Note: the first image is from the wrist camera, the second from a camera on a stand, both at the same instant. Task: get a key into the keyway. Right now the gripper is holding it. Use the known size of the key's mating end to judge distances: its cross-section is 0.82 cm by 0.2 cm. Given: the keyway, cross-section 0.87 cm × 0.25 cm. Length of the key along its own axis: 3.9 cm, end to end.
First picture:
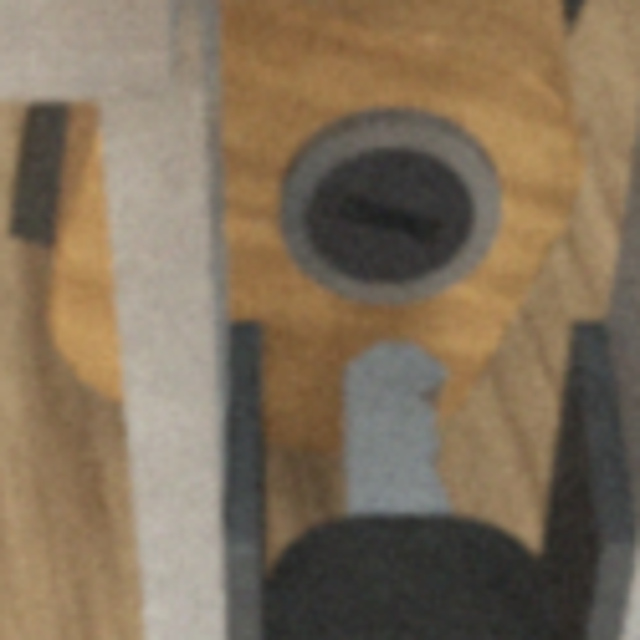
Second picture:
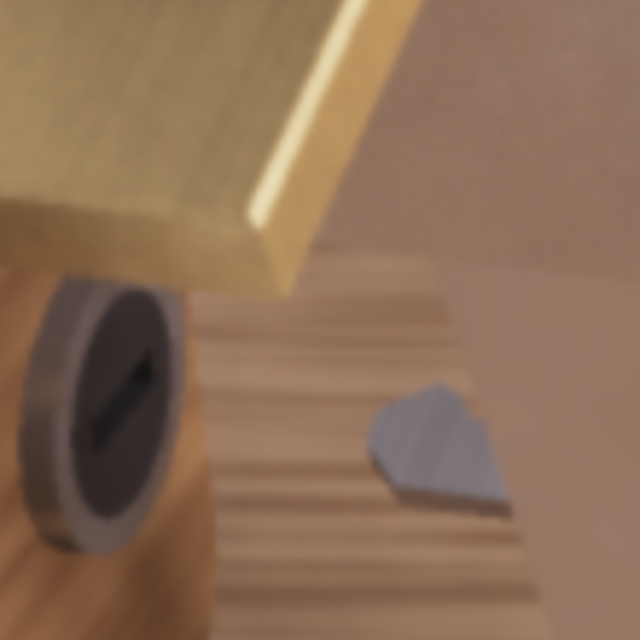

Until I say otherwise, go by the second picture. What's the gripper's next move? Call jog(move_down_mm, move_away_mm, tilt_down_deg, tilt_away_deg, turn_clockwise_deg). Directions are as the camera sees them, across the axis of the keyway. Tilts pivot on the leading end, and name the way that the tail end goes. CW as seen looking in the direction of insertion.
jog(0.0, 0.1, 0, 0, 19)

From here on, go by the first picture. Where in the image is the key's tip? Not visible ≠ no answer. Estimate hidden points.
[395, 351]

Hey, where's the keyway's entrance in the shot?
[390, 218]

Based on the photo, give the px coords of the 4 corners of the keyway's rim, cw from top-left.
[346, 193], [443, 220], [432, 242], [336, 216]

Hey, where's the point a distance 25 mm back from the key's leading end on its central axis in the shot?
[407, 587]

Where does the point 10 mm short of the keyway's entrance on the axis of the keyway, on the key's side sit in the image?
[393, 296]

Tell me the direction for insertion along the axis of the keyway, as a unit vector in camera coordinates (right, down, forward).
[0.00, -0.80, 0.61]

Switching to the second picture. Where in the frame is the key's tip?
[374, 436]

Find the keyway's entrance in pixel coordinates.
[122, 403]

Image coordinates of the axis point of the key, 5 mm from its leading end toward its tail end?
[451, 446]

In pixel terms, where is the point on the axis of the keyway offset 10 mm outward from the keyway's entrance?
[273, 422]

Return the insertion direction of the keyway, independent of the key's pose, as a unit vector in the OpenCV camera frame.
[-0.96, -0.09, 0.26]

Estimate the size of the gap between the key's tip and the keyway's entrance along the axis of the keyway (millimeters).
17 mm

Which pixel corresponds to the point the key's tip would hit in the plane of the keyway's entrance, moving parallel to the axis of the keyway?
[121, 402]

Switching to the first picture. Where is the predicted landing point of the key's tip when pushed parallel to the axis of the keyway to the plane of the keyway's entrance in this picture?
[389, 217]
